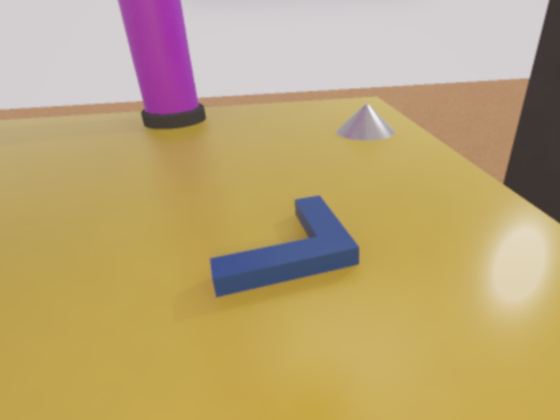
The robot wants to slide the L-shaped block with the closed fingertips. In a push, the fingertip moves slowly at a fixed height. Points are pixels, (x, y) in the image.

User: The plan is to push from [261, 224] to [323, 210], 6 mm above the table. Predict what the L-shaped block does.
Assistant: It slides, and turns clockwise by about 25° (seen from above).
